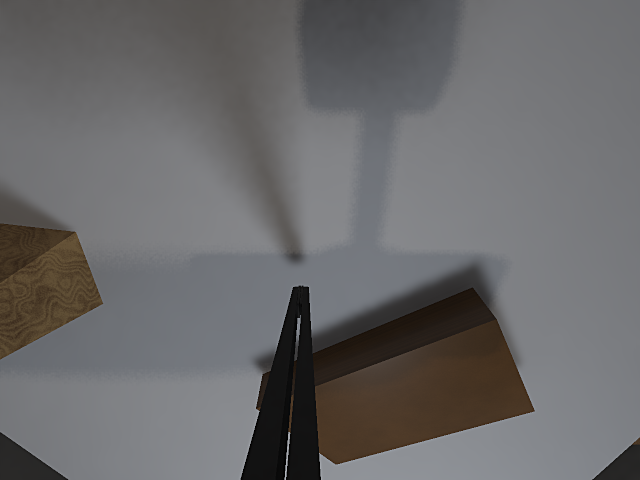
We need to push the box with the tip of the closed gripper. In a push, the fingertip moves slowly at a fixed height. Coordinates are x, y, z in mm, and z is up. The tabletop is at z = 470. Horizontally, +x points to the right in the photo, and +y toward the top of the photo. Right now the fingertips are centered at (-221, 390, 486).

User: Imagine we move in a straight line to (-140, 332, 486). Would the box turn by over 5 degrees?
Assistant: Yes.

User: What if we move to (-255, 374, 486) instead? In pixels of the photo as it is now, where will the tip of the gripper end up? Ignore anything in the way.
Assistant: (245, 312)
